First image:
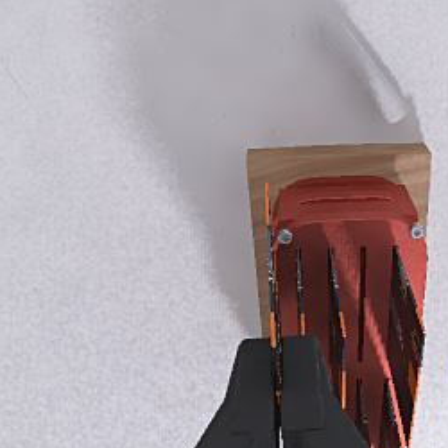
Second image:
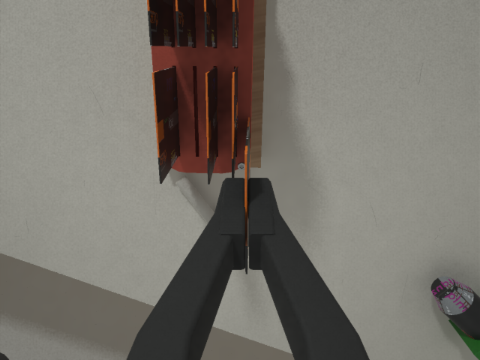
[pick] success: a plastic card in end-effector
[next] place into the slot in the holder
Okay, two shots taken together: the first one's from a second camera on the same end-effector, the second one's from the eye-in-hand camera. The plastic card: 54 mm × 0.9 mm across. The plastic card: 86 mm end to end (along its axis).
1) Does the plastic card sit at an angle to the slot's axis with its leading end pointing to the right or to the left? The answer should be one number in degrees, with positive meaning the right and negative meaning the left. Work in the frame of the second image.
1.5
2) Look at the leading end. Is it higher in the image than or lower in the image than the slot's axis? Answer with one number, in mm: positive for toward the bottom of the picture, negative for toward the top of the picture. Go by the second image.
29.2
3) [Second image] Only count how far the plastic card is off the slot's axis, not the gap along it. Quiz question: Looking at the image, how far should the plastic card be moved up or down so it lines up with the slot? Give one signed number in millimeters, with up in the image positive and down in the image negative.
+29.2 mm
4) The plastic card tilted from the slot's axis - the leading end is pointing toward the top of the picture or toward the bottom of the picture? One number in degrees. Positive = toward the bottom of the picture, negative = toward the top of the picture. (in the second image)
1.2
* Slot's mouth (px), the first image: [361, 308]
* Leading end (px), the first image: [273, 250]
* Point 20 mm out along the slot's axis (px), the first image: [368, 339]
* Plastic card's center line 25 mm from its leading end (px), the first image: [275, 289]
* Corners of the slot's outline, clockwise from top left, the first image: [360, 246], [366, 246], [362, 361], [357, 361]
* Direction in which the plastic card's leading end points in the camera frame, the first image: [-0.02, -0.63, 0.77]
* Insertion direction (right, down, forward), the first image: [0.00, -0.62, 0.79]
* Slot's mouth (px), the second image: [196, 113]
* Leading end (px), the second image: [249, 159]
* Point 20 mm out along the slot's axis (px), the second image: [191, 119]
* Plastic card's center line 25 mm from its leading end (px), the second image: [248, 172]
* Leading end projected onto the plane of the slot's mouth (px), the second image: [249, 159]
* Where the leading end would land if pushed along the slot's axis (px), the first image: [273, 248]
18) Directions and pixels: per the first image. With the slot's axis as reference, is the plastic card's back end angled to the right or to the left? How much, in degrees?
1.4 degrees right
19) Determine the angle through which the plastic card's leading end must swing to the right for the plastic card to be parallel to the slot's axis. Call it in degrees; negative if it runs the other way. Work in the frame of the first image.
1.4
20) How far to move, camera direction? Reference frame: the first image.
31.4 mm away from the camera.
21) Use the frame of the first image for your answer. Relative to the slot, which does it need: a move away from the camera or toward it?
away
